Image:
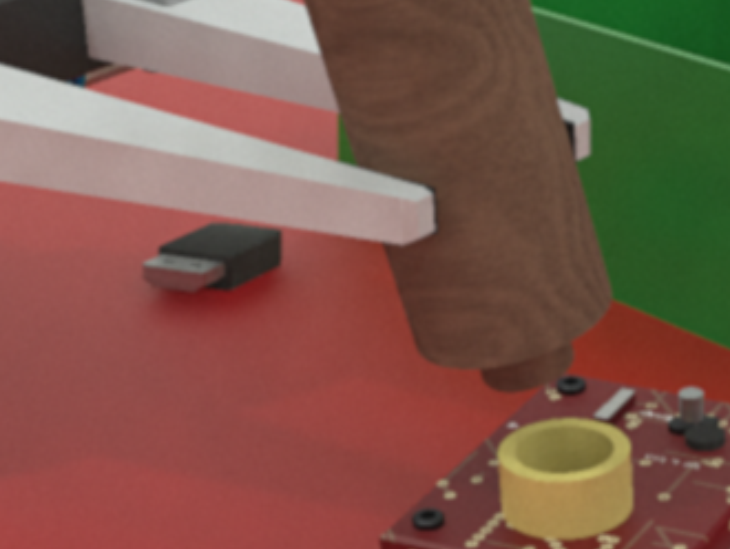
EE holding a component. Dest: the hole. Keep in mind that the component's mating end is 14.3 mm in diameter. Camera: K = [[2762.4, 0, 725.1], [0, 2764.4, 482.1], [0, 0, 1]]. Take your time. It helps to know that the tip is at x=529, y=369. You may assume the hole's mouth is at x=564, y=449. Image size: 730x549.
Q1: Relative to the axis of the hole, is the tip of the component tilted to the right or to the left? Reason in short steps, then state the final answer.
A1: Tip at x=529, y=369
50 mm back along its center line: x=435, y=61
If it were straight, that would be at x=508, y=50
The difference has a component of 73.1 px to the left
At about 7.15 px/mm, that's 73.1 / 7.15 = 10.2 mm
Its tail end leans asin(10.2 / 50) = 12° that way, so its tip points to the right
So: Right
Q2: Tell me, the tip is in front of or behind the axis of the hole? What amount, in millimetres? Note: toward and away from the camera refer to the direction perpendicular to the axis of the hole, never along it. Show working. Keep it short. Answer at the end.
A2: Tip at x=529, y=369, hole at x=564, y=449
Gap along the axis ≈ 12.3 mm
Pushed straight in, it lands at x=534, y=441
Its miss has a component of 9.5 px away from the viewer
Scale that way ≈ 3.13 px/mm
Offset = 9.5 / 3.13 = 3.0 mm
So: 3.0 mm behind
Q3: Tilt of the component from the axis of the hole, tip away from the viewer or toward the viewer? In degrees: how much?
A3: 0°
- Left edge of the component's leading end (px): x=485, y=380
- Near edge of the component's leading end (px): x=530, y=389
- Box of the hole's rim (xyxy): [514, 426, 613, 473]
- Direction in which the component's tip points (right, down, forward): [0.23, 0.84, 0.49]
